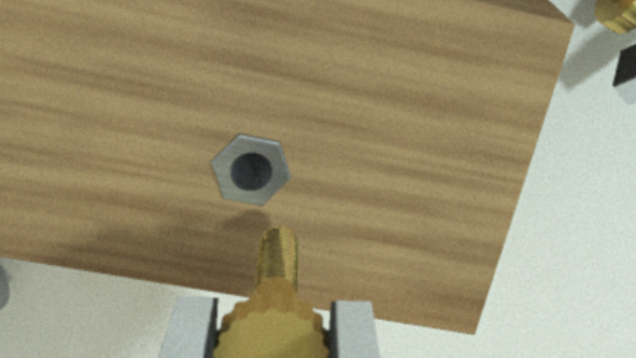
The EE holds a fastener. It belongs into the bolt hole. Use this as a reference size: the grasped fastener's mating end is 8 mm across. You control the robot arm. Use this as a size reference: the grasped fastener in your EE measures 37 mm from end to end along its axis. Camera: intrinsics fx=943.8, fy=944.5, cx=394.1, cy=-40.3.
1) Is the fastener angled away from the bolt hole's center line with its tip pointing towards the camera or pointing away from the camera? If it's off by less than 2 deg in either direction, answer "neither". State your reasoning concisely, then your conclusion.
If it were straight, the fastener would be seen about 30° from end-on
It's seen about 30° from end-on
Its back end leans 30 - 30 = 0°
Answer: neither
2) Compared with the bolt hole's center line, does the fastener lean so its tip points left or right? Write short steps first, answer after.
Tip at (278, 242)
30 mm back along its center line: (272, 333)
If it were straight, that would be at (282, 333)
The difference has a component of 9.2 px left
At about 5.86 px/mm, that's 9.2 / 5.86 = 1.6 mm
Its back end leans asin(1.6 / 30) = 3° that way, so its tip points right
Answer: right
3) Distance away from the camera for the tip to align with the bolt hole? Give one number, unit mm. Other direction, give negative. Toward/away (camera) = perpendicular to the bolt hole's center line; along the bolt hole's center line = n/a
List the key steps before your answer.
Tip at (278, 242), bolt hole at (251, 171)
Gap along the axis ≈ 11.9 mm
Pushed straight in, it lands at (278, 214)
Its miss has a component of 43.4 px away from the camera
Scale that way ≈ 4.29 px/mm
Offset = 43.4 / 4.29 = 10.1 mm
Answer: -10.1
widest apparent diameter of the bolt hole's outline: 43 px
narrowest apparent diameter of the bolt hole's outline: 38 px
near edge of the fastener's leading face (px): (278, 225)
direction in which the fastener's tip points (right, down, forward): [-0.08, -0.23, 0.97]
